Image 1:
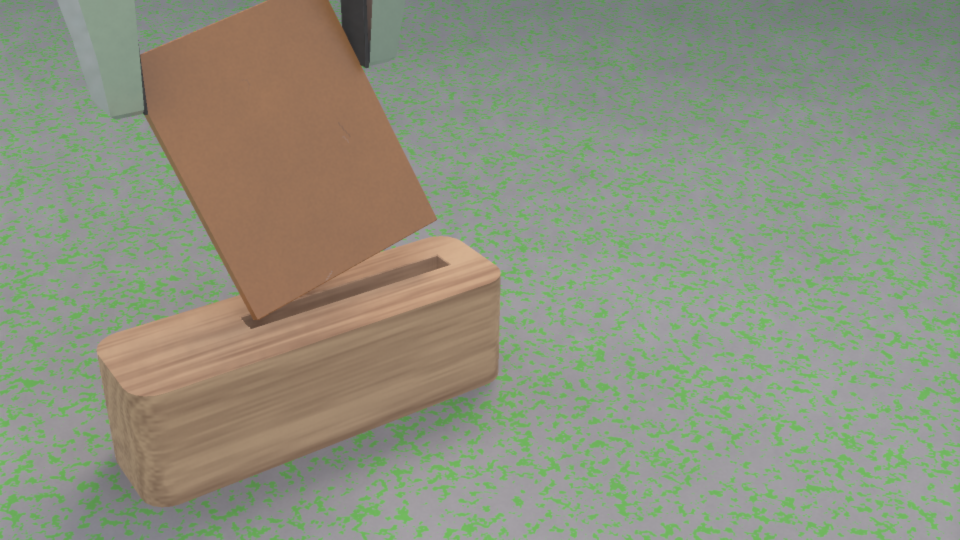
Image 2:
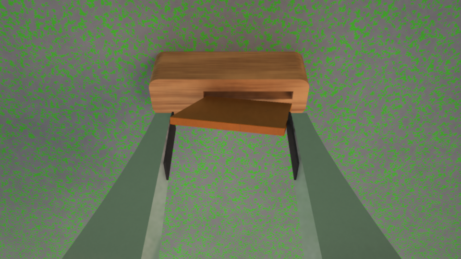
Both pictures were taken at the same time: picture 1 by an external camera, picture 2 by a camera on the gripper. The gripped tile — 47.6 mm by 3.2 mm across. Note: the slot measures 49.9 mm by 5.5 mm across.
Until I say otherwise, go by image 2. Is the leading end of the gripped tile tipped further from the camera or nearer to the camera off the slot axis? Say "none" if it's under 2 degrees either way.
Further
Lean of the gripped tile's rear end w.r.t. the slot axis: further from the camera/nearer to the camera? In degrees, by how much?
31 degrees nearer
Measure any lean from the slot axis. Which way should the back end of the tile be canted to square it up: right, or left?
It should be canted right.
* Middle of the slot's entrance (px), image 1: (349, 289)
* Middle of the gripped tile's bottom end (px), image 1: (348, 268)
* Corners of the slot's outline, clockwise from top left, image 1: (240, 316), (437, 254), (450, 264), (251, 328)
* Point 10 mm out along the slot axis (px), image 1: (347, 249)
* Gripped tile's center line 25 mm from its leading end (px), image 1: (296, 166)
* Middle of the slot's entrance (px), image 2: (248, 95)
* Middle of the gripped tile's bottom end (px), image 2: (248, 102)
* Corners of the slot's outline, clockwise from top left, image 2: (203, 91), (293, 91), (292, 99), (203, 99)
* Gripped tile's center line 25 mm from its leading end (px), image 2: (240, 110)
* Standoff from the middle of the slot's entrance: 5.6 mm
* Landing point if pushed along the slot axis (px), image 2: (247, 96)
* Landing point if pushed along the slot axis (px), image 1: (349, 290)
